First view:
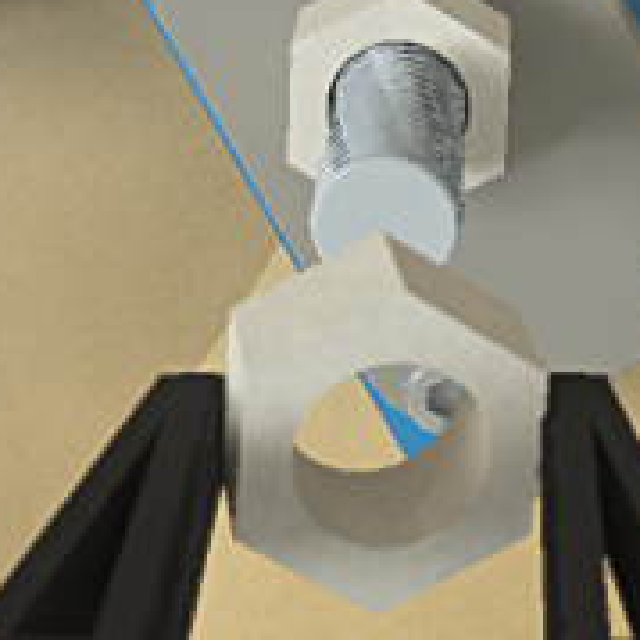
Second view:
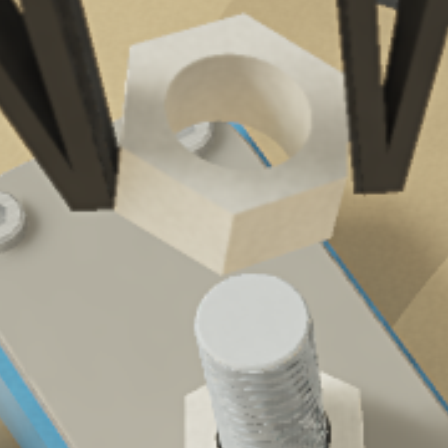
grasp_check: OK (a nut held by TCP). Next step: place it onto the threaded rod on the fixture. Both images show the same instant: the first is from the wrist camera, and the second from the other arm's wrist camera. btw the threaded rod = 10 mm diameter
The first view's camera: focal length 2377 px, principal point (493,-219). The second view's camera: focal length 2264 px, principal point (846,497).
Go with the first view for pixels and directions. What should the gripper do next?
Swing the nut's back end 11° left, pivoting on its leading end. Then guide it straight on.
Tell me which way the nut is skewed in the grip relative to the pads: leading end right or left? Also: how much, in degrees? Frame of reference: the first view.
left, 11°
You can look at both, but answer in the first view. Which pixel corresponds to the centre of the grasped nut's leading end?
(367,383)
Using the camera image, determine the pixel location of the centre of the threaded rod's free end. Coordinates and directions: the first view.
(385,227)
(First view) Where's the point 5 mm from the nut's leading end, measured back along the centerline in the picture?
(381,425)
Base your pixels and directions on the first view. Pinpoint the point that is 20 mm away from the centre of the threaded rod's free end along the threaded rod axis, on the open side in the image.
(369,371)
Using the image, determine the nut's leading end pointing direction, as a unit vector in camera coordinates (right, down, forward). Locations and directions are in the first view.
[-0.20, -0.21, 0.96]
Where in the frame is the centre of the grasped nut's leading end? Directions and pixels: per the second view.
(226,177)
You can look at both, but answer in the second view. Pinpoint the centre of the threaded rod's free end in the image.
(252,319)
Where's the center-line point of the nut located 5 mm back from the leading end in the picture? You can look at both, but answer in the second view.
(233,139)
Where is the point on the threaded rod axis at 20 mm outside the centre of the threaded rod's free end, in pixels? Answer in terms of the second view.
(229,188)
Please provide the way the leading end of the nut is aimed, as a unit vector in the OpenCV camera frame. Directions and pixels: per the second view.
[-0.33, 0.46, 0.83]
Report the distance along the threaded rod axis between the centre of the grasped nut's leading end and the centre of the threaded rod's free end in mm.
22 mm
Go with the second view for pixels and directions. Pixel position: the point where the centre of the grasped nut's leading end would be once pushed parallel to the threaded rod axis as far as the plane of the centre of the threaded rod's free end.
(252,319)
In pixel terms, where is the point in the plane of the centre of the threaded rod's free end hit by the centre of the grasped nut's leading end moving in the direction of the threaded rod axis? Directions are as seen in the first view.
(385,227)
